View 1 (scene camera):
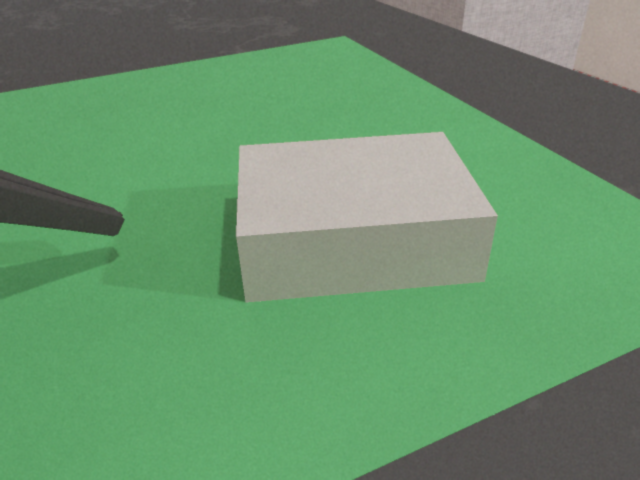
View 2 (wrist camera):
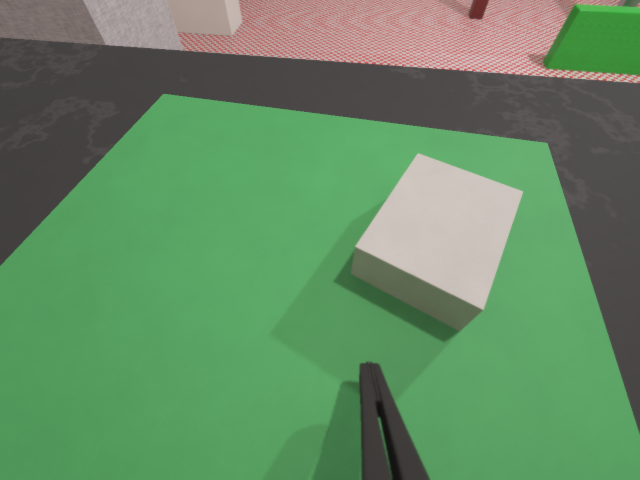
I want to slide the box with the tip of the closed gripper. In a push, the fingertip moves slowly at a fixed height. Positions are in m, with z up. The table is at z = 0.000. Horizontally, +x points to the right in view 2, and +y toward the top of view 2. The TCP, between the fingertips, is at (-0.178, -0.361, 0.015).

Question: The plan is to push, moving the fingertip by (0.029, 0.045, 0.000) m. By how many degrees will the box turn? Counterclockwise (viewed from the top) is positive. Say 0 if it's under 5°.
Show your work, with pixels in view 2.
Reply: The push goes from (368, 369) to (418, 272).
In view 2, it goes mostly up.
The center of mass is at (436, 232).
The push's line passes through the center of mass.
Pushing up, through the center of mass, slides it with almost no turn.
Answer: 0

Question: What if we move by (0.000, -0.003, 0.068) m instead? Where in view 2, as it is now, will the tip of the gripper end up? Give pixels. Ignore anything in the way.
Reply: (408, 307)
